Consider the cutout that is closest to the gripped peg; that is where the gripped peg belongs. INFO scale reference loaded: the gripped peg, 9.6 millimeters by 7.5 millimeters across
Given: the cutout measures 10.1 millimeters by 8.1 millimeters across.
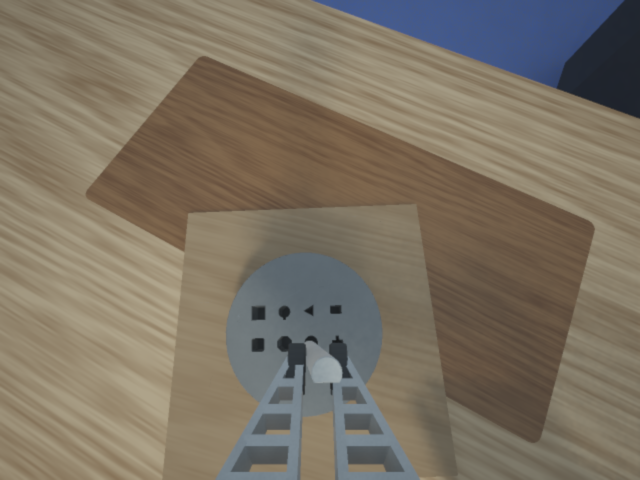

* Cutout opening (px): [311, 342]
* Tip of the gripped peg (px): [309, 349]
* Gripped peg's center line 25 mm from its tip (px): [312, 353]
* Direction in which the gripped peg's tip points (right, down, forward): [-0.09, 0.28, 0.96]
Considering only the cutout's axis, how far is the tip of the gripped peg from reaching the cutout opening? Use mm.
Unclear when looking along the axis: roughly 31 to 54 mm. A look from the side would settle it.
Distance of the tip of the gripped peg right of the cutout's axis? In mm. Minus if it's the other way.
0.0
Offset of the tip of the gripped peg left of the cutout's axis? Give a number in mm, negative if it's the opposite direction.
0.0
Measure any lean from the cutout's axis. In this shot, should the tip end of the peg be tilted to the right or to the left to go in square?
It should be tilted to the right.
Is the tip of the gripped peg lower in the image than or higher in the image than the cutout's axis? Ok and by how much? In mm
1.3 mm lower
